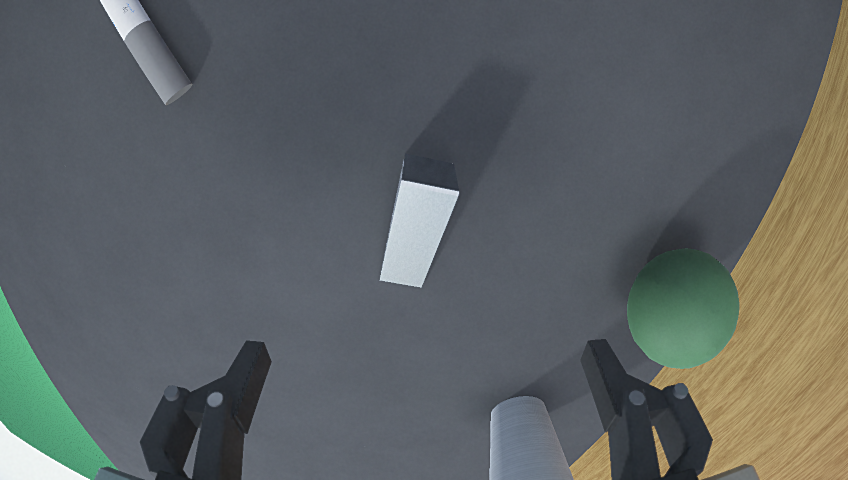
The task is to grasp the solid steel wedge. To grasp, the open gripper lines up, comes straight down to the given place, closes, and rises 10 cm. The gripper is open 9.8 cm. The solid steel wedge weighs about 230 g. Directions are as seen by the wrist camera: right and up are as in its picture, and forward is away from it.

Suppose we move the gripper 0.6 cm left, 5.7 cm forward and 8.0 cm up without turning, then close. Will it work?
No

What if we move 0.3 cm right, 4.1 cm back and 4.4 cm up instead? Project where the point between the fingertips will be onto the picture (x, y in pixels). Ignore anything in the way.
(444, 187)

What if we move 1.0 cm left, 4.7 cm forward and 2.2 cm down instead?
(401, 373)
